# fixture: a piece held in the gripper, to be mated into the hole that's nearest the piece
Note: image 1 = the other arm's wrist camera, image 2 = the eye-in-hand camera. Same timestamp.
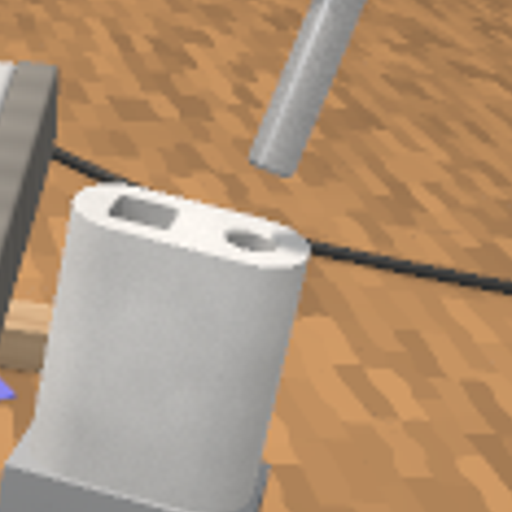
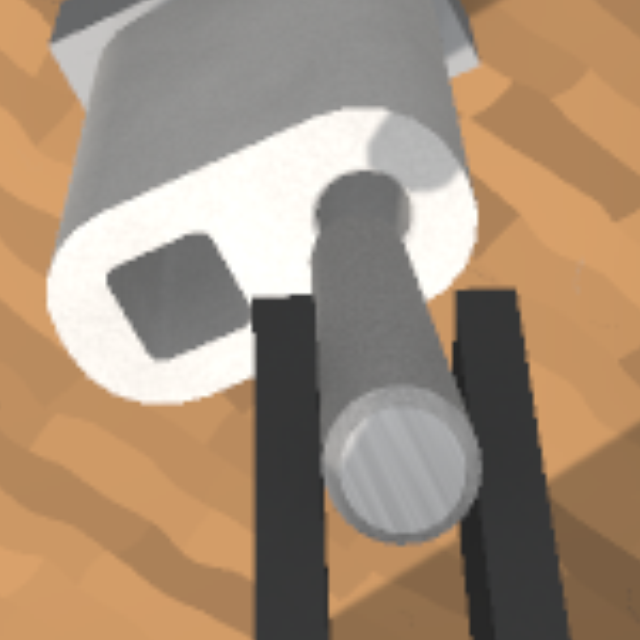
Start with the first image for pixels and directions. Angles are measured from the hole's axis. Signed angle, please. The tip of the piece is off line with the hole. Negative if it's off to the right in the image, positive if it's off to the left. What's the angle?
10°
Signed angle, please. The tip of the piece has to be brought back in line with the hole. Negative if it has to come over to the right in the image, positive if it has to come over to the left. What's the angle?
-10°
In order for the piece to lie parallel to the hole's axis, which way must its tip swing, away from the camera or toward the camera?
away
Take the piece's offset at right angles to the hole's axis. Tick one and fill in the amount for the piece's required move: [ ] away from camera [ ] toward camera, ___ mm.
Toward camera, 2.7 mm
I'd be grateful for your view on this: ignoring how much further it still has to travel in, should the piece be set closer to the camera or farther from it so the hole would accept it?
closer
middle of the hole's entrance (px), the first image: [251, 239]
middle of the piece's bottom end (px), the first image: [268, 171]
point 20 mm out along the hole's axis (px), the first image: [272, 147]
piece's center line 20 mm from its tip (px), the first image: [307, 77]
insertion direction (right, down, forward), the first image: [-0.20, 0.93, 0.31]
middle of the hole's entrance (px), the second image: [364, 216]
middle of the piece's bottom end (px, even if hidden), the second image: [359, 261]
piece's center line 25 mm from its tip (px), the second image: [369, 312]
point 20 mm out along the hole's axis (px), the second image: [373, 315]
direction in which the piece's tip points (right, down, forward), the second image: [0.04, 0.02, 1.00]
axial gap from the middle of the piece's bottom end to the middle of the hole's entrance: 14.0 mm
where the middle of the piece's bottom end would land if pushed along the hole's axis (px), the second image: [353, 196]
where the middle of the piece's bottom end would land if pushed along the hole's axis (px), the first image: [254, 235]
